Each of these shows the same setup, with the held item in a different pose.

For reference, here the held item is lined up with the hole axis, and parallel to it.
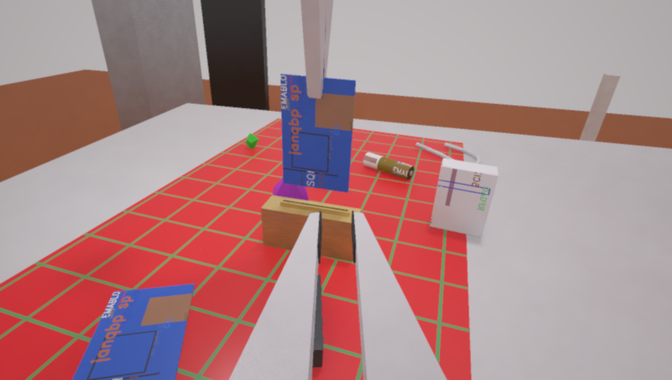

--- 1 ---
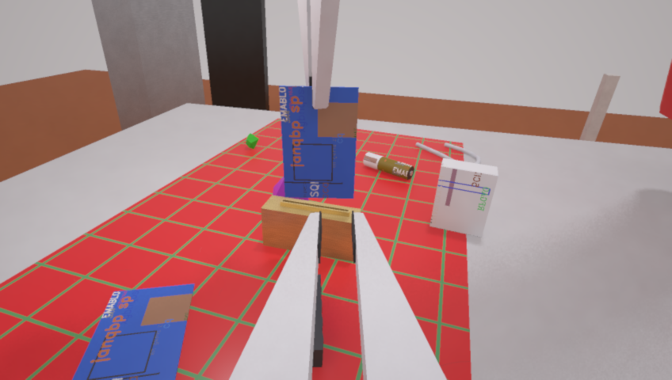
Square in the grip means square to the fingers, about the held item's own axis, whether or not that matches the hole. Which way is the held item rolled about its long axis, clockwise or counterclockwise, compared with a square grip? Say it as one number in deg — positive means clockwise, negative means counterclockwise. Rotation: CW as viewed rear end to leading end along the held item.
+24.8
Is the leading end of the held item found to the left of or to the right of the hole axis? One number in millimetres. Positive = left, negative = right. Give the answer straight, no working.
-3
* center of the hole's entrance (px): (314, 205)

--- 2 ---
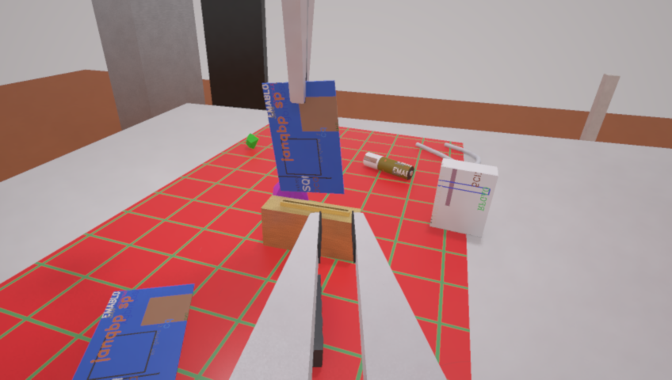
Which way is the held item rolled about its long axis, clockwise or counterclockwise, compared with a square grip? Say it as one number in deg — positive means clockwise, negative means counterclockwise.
+6.5
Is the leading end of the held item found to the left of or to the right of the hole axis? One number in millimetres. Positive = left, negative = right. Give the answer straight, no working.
+3
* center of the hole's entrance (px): (314, 205)

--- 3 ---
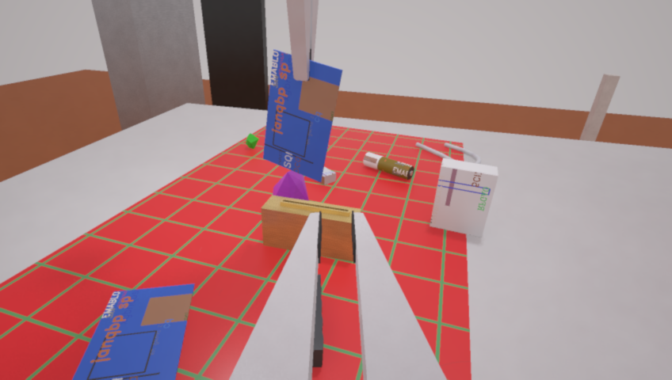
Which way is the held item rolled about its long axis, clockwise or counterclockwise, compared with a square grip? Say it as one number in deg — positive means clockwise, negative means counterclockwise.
+12.1
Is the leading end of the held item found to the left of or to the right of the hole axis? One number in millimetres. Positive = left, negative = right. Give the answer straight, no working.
+19
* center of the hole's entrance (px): (314, 205)

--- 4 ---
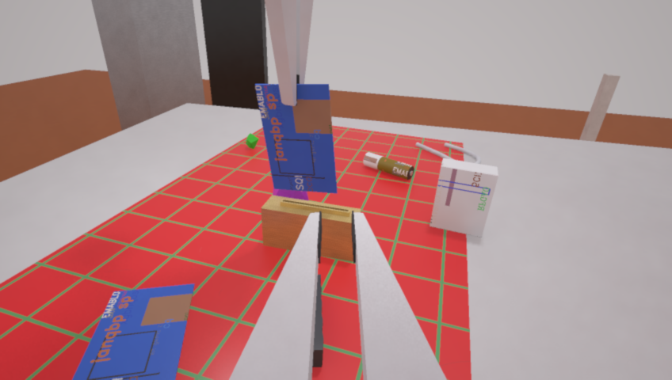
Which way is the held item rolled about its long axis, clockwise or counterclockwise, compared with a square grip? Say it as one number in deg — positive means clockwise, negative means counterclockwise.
-10.3
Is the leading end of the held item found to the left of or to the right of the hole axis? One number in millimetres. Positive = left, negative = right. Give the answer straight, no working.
+8
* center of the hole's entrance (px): (314, 205)

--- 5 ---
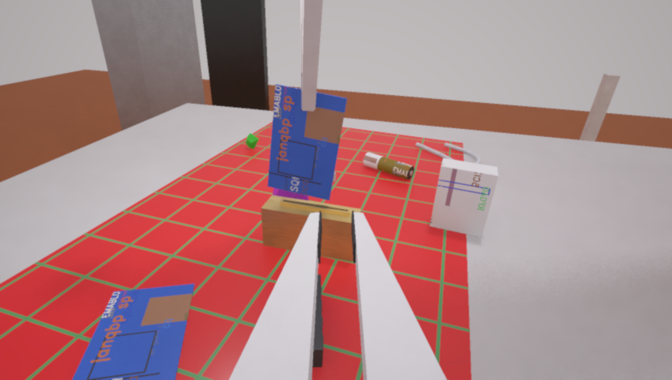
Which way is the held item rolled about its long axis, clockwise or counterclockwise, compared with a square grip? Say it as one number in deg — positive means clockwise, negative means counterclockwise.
+17.8
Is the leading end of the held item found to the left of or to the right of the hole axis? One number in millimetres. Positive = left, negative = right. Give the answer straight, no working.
+14
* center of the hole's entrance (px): (314, 205)

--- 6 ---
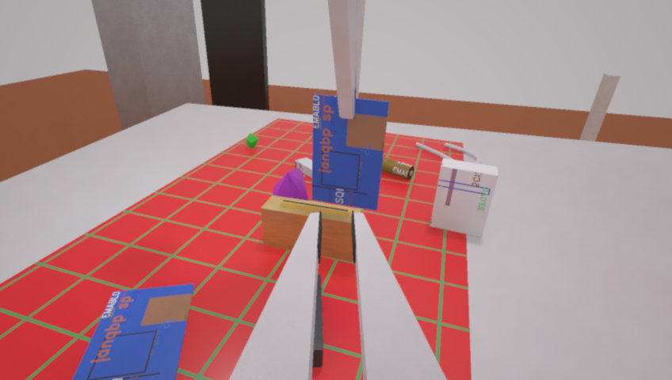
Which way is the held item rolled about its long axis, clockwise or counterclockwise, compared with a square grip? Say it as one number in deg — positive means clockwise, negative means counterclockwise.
-3.8
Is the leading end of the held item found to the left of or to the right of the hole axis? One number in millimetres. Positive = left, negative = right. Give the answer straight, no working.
-23
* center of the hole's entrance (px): (314, 205)
